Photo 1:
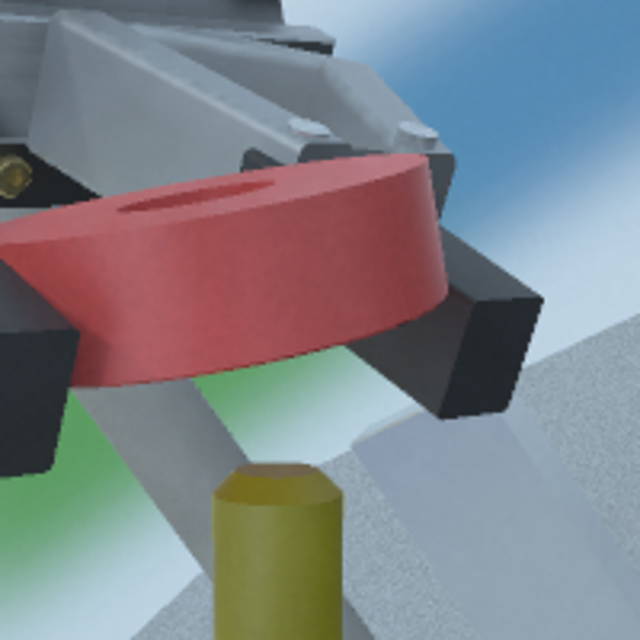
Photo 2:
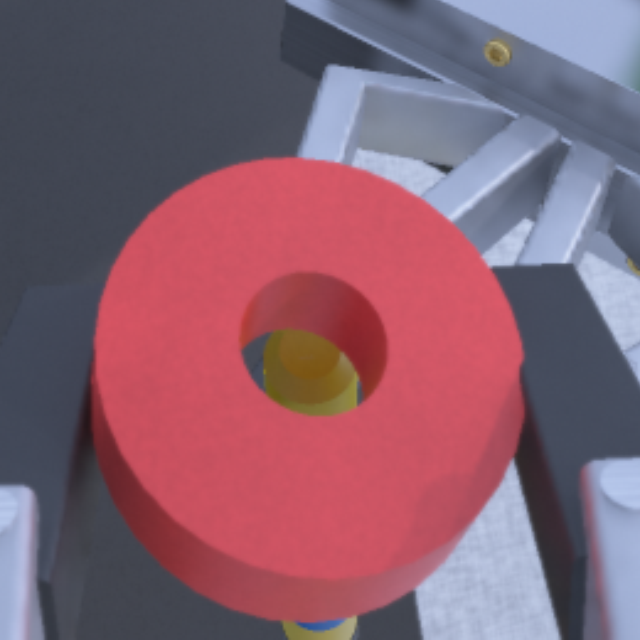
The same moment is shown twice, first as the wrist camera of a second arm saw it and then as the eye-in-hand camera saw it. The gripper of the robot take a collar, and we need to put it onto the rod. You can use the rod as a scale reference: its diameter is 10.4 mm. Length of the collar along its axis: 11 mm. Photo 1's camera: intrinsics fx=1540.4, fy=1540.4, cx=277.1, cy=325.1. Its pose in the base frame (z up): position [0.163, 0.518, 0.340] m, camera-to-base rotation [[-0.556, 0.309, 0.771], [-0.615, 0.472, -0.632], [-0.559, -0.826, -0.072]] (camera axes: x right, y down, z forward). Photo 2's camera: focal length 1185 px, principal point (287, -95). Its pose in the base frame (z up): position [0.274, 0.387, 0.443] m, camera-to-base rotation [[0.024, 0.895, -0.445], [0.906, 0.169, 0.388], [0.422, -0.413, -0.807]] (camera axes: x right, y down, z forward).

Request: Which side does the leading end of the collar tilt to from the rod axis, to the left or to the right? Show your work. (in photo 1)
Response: Leading end at (219, 328)
10 mm back along its center line: (198, 211)
If it were straight, that would be at (219, 208)
The difference has a component of 20.6 px to the left
At about 12.05 px/mm, that's 20.6 / 12.05 = 1.7 mm
Its rear end leans asin(1.7 / 10) = 10° that way, so its leading end points to the right
So: Right

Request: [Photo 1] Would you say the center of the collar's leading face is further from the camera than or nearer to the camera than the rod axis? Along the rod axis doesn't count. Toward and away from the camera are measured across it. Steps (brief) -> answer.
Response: Photo 1: leading end at (219, 328), rod at (277, 469)
Photo 2: leading end at (294, 395), rod at (310, 349)
Let g be the gap along the axis, d the offset away from photo 1's camera, and s the offset to the right in photo 1
s ≈ -4.7 mm
In photo 1 it looks 11.8 mm out along the axis: 0.98 g + 0.19 d = 11.8
In photo 2 it looks -4.1 mm out along the axis: 0.47 g - 0.71 d + 0.52 s = -4.1
Solving: g = 10.3 mm, d = 9.1 mm
So: Further

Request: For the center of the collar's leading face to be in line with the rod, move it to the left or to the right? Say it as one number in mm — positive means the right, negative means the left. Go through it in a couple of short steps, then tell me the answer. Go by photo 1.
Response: Leading end at (219, 328), rod at (277, 469)
Gap along the axis ≈ 10.3 mm
Pushed straight on, it lands at (220, 449)
Its miss has a component of 57.1 px to the left
Scale that way ≈ 12.26 px/mm
Offset = 57.1 / 12.26 = 4.7 mm
So: 4.7

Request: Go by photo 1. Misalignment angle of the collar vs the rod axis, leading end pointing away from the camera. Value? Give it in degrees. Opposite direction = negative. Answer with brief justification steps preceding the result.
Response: If it were straight, the collar would be seen about 84° from end-on
It's seen about 80° from end-on
Its rear end leans 84 - 80 = 4° nearer to the camera, so its leading end points further from the camera
So: 4

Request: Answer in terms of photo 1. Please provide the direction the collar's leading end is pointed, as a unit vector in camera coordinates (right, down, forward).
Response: [0.17, 0.97, 0.17]

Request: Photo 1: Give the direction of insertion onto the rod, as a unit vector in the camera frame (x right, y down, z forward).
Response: [0.00, 1.00, 0.09]

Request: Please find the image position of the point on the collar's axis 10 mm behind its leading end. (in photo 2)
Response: (311, 347)

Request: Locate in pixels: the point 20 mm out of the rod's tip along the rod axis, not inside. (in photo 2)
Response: (306, 245)

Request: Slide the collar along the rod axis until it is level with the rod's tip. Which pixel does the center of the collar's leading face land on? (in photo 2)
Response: (297, 444)
